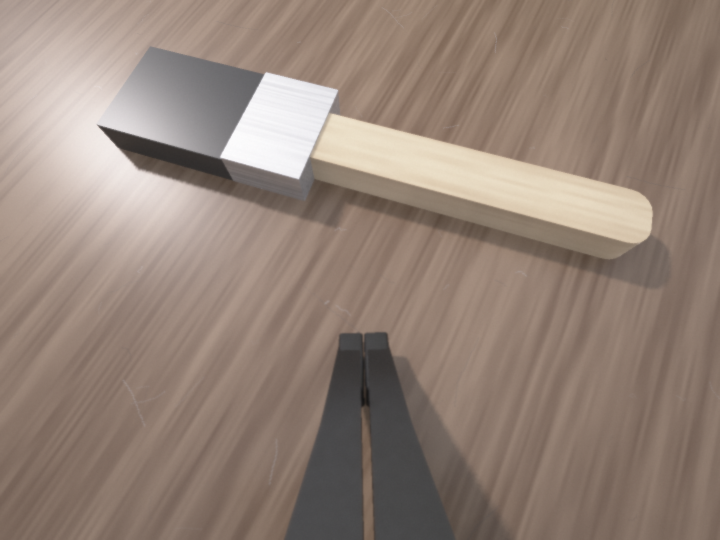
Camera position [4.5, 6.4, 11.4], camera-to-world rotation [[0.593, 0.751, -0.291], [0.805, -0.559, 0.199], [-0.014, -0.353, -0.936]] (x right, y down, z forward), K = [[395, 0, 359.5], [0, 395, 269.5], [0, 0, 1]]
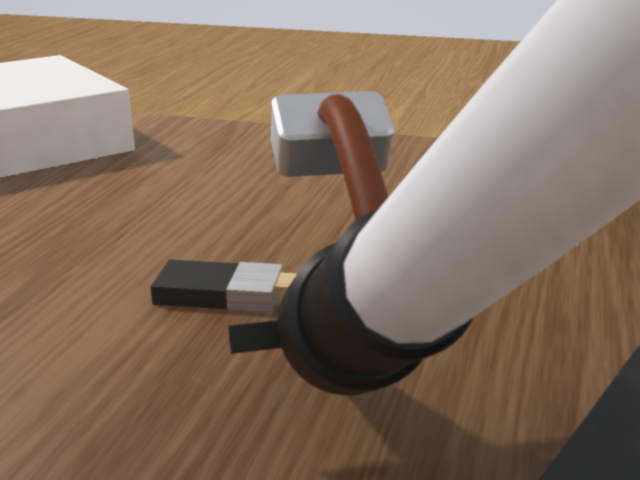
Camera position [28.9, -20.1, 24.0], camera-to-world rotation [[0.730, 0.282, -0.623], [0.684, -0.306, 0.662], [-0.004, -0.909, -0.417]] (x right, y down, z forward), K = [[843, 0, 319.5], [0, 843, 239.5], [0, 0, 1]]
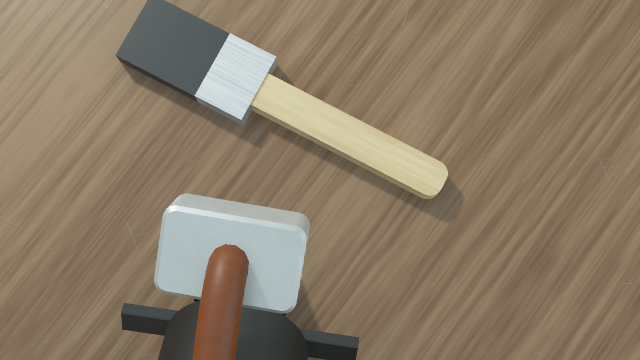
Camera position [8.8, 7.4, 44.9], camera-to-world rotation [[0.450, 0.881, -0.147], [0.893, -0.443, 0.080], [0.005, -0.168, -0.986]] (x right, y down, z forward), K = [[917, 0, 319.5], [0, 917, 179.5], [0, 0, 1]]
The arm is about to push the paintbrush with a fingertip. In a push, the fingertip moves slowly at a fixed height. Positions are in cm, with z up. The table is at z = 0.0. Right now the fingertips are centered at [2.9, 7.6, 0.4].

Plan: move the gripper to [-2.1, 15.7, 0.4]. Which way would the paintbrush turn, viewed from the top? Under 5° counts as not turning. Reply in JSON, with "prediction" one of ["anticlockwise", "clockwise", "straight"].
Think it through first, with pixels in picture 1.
The push goes from [363, 341] to [462, 92].
In picture 1, it goes mostly up.
The center of mass is at [328, 148].
The push's line passes right of the center of mass.
Pushing up, right of the center of mass, turns it counterclockwise.
Answer: {"prediction": "anticlockwise"}
